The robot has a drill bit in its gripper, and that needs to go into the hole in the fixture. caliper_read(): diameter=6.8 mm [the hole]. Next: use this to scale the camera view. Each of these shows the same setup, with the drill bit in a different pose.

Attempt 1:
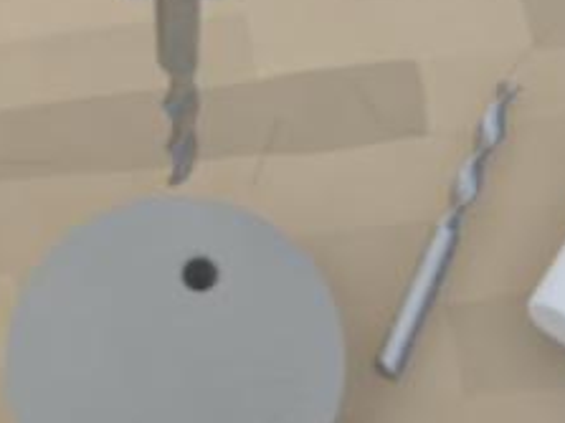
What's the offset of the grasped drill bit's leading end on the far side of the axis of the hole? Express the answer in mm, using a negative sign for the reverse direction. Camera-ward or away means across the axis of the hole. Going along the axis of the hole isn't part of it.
6.5
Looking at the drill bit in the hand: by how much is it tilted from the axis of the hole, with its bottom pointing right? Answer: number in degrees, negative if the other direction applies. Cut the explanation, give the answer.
-0.6
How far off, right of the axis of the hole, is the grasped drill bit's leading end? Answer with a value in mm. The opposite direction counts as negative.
-3.0
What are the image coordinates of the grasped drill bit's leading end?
(180, 174)

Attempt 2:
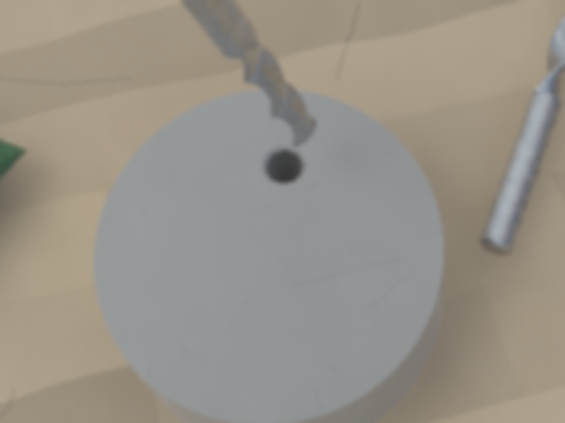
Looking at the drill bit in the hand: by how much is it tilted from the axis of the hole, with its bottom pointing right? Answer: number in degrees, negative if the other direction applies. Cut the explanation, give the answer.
9.0
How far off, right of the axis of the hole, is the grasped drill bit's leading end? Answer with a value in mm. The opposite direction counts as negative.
5.0
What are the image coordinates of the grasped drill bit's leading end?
(304, 132)

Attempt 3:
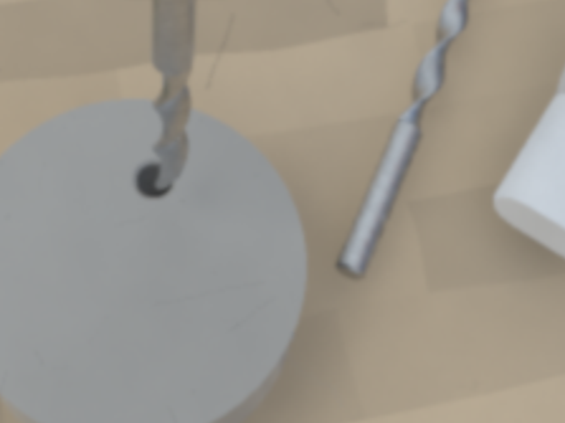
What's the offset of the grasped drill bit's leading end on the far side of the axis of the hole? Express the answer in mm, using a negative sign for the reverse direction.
-3.5
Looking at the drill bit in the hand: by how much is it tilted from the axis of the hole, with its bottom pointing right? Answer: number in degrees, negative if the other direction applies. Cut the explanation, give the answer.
-1.7
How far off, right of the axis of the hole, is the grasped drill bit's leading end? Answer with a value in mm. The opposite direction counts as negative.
2.6
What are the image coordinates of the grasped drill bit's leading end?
(169, 176)

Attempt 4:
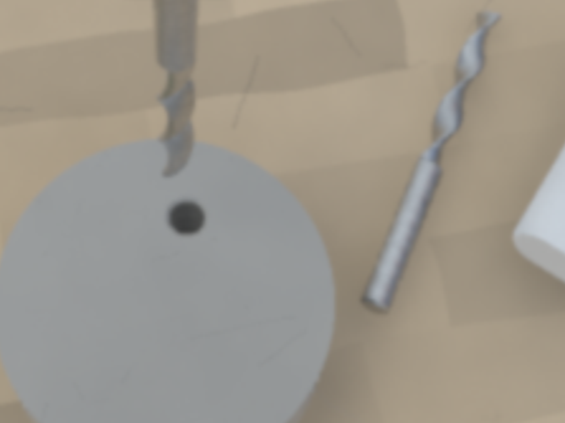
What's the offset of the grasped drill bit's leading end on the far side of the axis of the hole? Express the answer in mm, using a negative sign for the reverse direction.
1.4
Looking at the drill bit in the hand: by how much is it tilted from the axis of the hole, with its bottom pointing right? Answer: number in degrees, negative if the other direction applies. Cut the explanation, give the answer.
-0.7
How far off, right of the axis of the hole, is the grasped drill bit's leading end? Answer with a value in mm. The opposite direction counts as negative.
-1.9
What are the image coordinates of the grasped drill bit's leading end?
(175, 165)

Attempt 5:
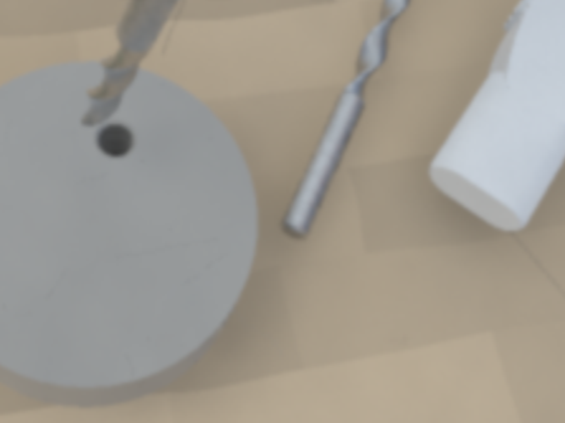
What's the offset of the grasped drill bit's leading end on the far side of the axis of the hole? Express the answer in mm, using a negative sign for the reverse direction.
-2.3
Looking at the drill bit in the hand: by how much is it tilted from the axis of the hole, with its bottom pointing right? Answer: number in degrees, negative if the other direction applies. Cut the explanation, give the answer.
-7.9
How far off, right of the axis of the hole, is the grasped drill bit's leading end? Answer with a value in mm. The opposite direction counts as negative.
-4.1
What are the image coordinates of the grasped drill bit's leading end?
(94, 114)

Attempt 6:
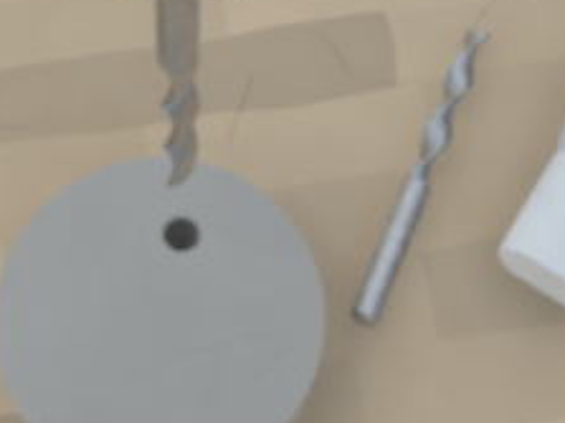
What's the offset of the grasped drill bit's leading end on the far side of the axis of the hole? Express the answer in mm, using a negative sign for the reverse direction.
0.0
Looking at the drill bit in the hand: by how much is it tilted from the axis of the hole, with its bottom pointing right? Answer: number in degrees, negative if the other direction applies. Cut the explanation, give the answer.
0.0
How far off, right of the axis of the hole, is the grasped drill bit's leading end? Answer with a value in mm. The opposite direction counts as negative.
0.0
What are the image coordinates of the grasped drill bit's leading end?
(180, 174)

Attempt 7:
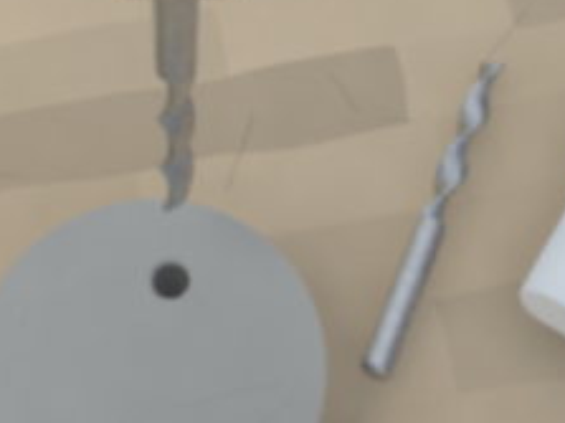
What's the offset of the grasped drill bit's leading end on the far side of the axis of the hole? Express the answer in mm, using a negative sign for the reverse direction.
6.3
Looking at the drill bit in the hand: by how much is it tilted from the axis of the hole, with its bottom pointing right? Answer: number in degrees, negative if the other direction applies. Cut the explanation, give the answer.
-3.9
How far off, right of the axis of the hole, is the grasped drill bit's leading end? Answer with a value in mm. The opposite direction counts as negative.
3.1
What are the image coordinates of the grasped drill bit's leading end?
(175, 199)

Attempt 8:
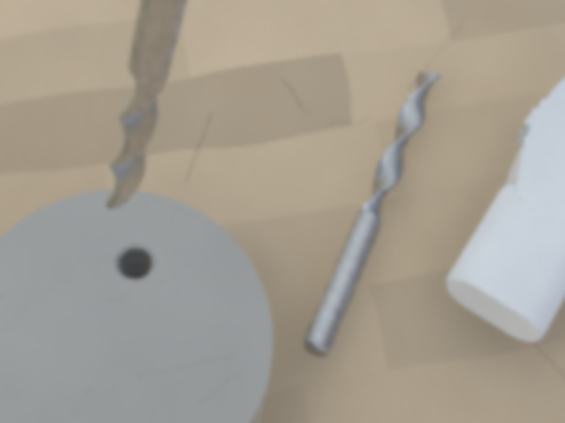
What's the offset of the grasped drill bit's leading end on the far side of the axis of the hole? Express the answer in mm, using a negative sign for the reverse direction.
-4.5
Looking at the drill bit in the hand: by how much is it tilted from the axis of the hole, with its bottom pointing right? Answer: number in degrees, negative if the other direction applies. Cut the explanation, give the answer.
-8.6
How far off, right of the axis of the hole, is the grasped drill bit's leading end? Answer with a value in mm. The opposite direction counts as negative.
-1.5
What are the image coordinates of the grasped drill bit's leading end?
(120, 197)
